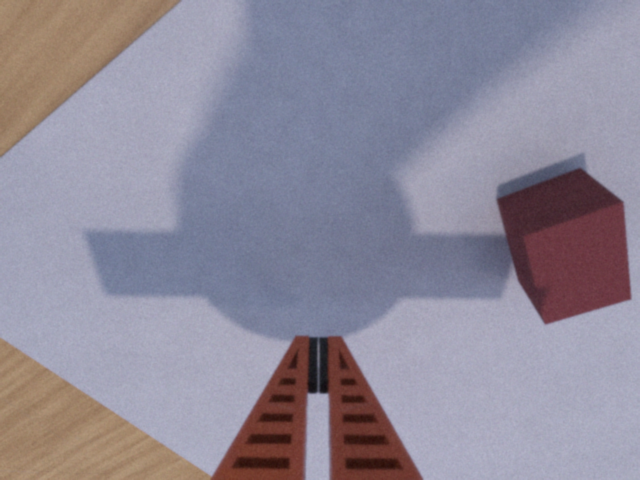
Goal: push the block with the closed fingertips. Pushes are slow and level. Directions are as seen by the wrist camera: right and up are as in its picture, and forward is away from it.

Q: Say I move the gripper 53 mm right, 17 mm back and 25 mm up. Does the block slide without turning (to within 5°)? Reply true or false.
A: false

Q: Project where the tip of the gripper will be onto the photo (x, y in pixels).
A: (543, 251)
